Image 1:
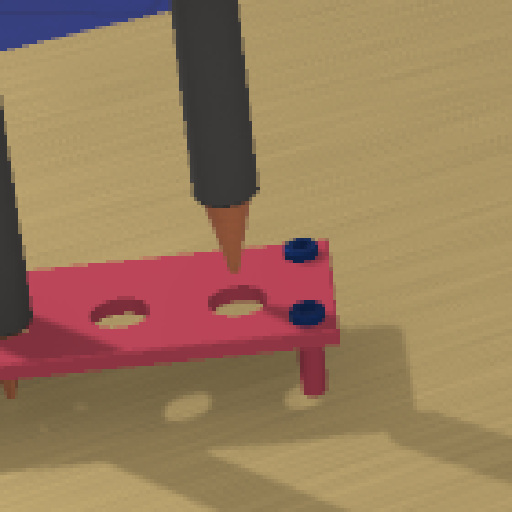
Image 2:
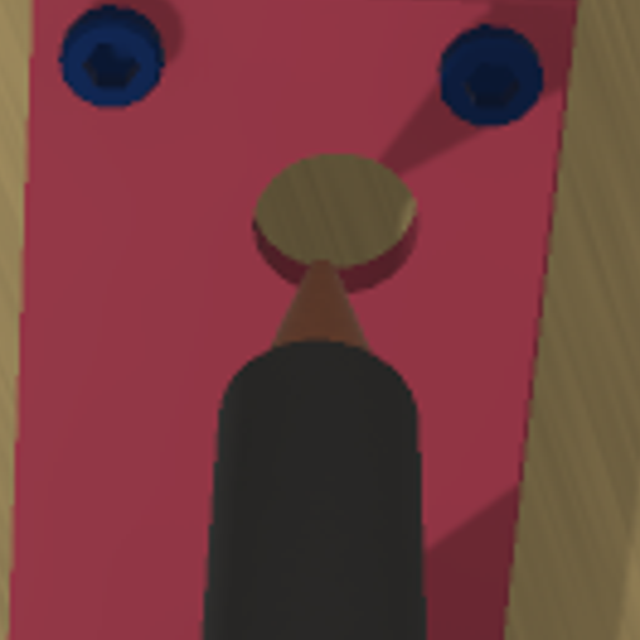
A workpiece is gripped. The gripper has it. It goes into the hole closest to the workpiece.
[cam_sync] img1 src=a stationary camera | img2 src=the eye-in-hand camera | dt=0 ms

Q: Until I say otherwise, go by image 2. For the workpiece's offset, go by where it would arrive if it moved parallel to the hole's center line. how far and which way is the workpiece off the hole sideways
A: 1.2 mm left

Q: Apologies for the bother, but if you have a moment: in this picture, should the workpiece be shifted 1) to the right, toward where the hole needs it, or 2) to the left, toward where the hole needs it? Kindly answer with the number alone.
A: 1

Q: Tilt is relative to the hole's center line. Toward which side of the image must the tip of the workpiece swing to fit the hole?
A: Left
